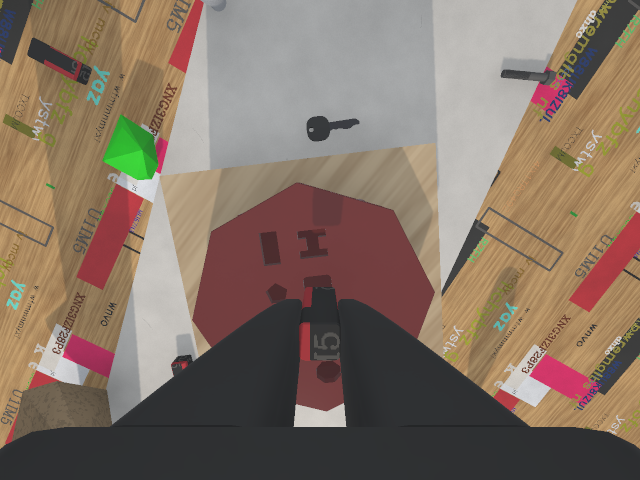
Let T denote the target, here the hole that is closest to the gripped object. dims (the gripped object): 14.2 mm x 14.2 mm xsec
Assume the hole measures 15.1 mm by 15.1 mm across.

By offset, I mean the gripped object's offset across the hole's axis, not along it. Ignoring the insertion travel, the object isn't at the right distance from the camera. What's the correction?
Move it farther from the camera.

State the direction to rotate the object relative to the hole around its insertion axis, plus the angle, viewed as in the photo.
counterclockwise, 7°

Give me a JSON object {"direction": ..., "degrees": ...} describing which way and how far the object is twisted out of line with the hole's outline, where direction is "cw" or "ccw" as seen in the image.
{"direction": "cw", "degrees": 7}
